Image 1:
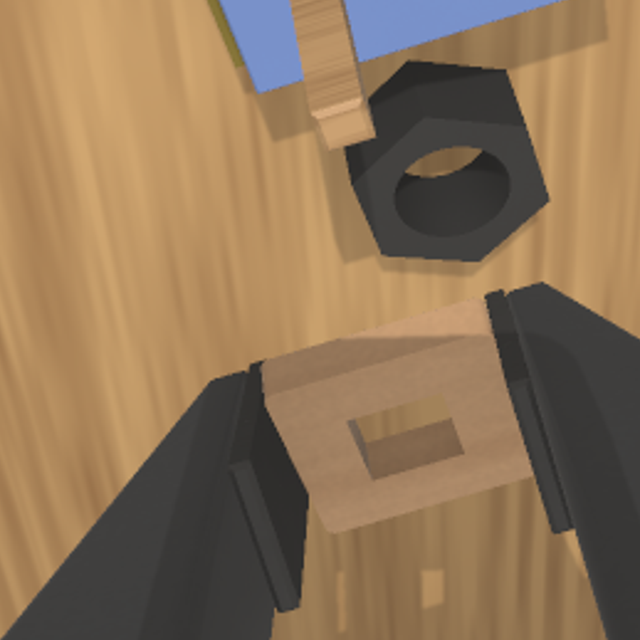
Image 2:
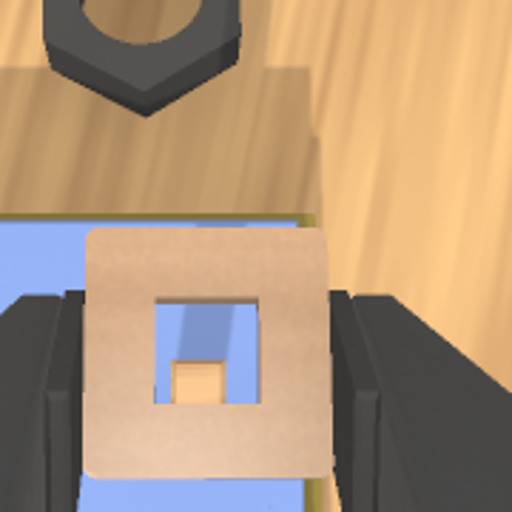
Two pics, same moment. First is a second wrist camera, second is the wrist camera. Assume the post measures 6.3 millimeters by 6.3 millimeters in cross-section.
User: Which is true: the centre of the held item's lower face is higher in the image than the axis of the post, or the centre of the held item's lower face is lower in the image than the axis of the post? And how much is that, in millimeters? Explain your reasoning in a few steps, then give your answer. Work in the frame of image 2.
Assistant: Leading end at (206, 355), post at (198, 386)
Gap along the axis ≈ 42.6 mm
Pushed straight on, it lands at (198, 399)
Its miss has a component of 12.8 px toward the bottom of the picture
Scale that way ≈ 8.99 px/mm
Offset = 12.8 / 8.99 = 1.4 mm
=> Lower, 1.4 mm
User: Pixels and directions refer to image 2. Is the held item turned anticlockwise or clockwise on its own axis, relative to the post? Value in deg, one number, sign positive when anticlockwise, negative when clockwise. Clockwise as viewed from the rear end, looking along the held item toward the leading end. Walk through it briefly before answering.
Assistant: Across its leading end, its midline runs from (86, 355) to (325, 355)
Matched to the post, that would run from (86, 355) to (325, 355)
So it's rolled about 0°
=> 0
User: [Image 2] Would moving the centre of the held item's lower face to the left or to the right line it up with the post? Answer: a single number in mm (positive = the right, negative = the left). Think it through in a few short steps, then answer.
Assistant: Leading end at (206, 355), post at (198, 386)
Gap along the axis ≈ 42.6 mm
Pushed straight on, it lands at (198, 399)
Its miss has a component of 0.1 px to the right
Scale that way ≈ 8.83 px/mm
Offset = 0.1 / 8.83 = 0.0 mm
=> 0.0
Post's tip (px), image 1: (344, 128)
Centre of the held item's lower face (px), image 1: (398, 400)
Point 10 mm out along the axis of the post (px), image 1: (355, 184)
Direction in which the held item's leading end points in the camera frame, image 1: [-0.14, -0.60, 0.79]
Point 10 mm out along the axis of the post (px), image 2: (200, 377)
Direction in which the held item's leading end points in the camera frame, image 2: [0.00, 0.29, 0.96]
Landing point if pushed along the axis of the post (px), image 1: (340, 119)
